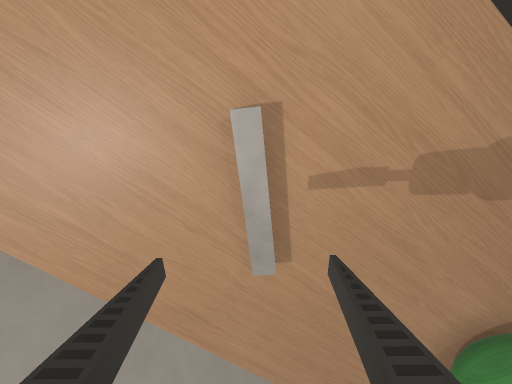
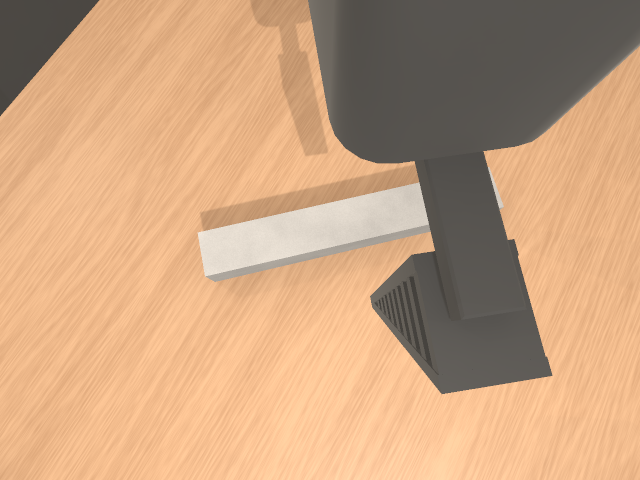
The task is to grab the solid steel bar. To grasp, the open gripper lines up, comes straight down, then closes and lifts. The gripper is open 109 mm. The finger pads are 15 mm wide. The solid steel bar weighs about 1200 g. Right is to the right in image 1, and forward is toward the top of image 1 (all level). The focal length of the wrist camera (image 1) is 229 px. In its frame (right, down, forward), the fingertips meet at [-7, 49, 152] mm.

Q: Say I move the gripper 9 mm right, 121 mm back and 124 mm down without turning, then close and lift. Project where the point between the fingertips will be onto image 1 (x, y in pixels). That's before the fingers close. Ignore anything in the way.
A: [258, 277]

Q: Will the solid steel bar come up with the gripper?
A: No.

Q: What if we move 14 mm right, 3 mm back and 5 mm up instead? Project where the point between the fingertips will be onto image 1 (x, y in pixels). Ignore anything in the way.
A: [266, 274]

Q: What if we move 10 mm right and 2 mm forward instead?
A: [261, 264]

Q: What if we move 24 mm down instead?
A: [247, 245]

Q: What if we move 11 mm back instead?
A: [246, 279]

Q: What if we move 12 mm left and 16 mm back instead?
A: [228, 285]

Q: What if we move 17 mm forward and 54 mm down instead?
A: [248, 207]

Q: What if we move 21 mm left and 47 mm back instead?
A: [218, 316]

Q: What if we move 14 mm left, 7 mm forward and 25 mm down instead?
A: [228, 235]
